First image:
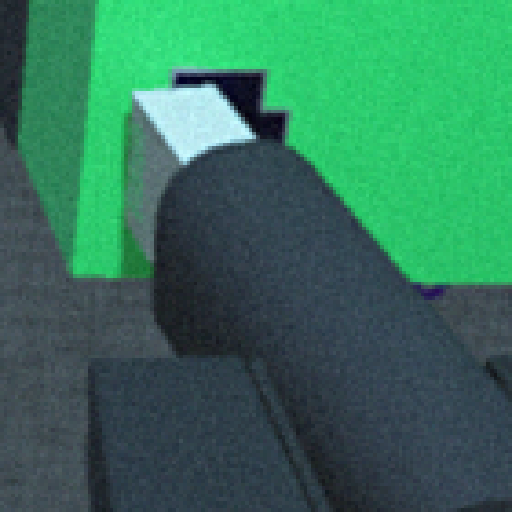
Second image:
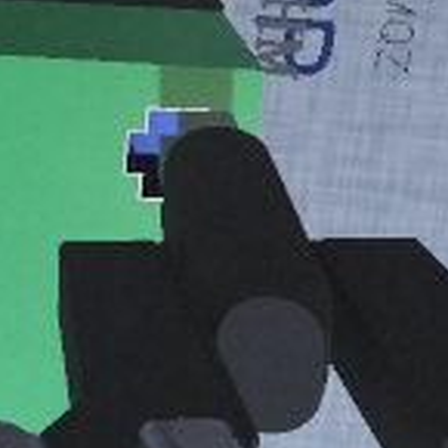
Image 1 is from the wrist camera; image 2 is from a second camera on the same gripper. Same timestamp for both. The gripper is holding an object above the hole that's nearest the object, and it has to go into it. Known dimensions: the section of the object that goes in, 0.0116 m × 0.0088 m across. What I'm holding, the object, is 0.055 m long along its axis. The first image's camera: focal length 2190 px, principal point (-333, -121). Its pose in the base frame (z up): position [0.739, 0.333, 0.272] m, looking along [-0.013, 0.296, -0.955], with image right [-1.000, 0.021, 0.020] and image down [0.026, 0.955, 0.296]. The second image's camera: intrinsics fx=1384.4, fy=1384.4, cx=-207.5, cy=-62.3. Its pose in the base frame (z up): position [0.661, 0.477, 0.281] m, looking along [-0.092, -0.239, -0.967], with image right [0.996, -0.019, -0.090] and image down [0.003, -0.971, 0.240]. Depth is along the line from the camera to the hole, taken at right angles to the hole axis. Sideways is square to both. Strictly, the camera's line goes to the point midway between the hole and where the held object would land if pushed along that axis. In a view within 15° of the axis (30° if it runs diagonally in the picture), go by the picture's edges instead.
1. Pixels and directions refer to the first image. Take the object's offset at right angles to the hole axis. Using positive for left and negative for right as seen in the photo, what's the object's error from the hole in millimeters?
+3.4 mm
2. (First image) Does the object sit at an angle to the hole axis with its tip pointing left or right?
left
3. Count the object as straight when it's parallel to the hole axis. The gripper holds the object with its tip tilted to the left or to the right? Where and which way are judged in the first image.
The tip is tilted to the left.
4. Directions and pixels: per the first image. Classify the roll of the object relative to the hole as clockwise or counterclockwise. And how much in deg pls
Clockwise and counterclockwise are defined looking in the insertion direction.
counterclockwise, 3°
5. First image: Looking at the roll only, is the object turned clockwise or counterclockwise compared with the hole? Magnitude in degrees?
counterclockwise, 3°
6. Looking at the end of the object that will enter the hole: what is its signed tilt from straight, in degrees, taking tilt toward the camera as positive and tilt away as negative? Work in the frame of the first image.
5°
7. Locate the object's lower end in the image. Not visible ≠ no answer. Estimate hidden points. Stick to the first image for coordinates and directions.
(167, 153)
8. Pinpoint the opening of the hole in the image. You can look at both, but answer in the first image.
(211, 142)
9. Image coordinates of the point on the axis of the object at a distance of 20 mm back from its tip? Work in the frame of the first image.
(258, 281)
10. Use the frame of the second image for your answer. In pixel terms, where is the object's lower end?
(203, 154)
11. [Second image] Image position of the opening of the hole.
(172, 155)
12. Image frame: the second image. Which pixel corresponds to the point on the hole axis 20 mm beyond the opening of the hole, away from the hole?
(203, 223)
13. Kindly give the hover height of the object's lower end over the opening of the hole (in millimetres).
0.7 mm
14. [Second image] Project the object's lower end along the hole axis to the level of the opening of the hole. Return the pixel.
(202, 152)
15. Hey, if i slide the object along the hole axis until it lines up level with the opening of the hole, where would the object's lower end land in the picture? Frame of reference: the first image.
(165, 149)
